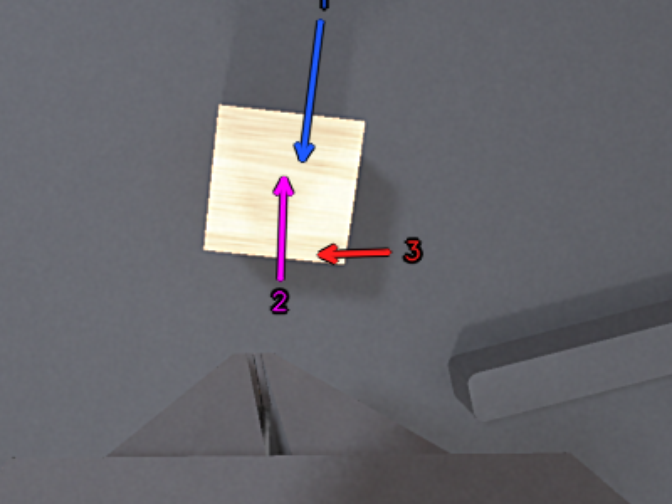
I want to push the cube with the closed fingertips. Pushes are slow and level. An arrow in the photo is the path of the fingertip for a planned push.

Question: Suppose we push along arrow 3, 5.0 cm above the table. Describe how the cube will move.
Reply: It slides, and turns clockwise by about 15° (seen from above).

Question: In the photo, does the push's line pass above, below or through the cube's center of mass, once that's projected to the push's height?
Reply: Below it

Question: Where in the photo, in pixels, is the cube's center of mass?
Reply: [275, 182]

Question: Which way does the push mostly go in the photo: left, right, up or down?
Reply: left
